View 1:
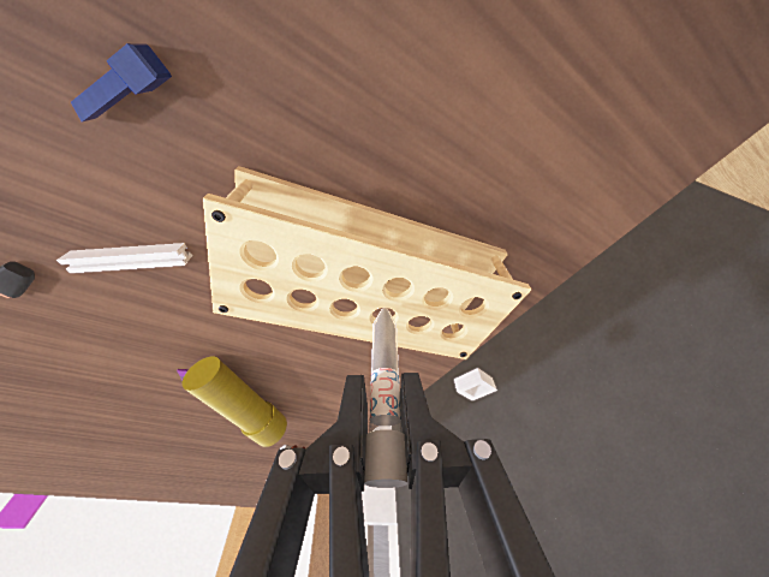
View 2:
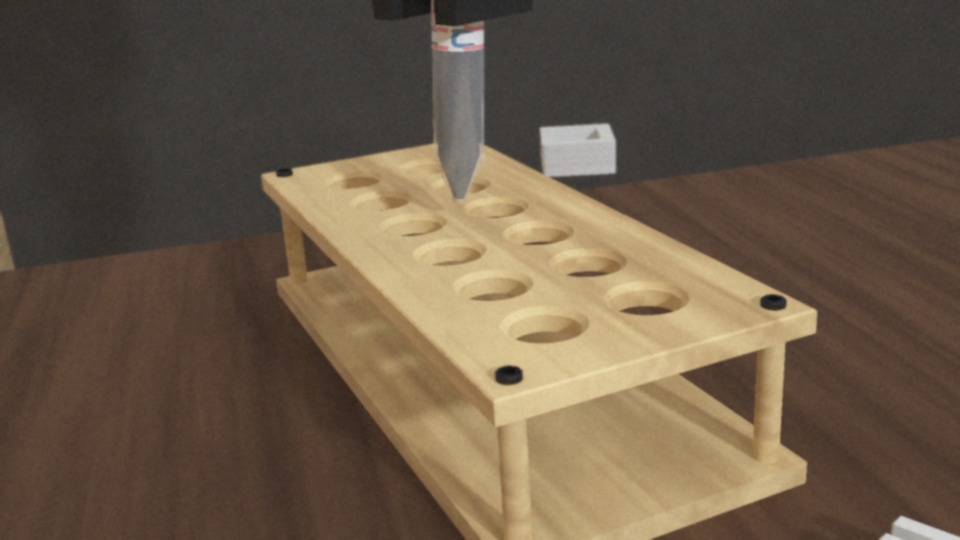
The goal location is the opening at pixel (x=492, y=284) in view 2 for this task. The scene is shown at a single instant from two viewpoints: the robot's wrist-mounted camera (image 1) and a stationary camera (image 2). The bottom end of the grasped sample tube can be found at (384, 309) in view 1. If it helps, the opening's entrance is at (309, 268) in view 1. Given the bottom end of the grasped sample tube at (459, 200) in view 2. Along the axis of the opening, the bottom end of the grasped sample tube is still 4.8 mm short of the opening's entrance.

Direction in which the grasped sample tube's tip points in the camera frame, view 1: [0.00, -0.70, 0.71]
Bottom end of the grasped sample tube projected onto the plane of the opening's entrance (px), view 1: (384, 302)
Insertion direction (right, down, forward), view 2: [0.06, 0.93, 0.37]
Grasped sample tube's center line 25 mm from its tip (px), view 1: (384, 351)
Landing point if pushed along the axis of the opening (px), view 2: (460, 220)
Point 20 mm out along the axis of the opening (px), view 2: (487, 190)

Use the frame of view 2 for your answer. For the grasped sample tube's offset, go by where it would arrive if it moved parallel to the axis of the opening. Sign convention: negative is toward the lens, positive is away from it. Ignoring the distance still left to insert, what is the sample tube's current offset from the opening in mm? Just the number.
41.3

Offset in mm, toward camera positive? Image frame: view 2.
-41.3 mm
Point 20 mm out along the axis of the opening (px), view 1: (301, 298)

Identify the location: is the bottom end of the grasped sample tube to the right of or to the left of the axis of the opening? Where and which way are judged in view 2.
Left

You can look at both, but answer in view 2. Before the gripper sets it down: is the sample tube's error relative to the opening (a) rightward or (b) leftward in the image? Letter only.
b

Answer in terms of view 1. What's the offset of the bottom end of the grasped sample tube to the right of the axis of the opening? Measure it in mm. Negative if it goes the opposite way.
37.7

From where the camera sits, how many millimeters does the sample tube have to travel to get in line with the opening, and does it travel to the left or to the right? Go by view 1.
37.7 mm, to the left
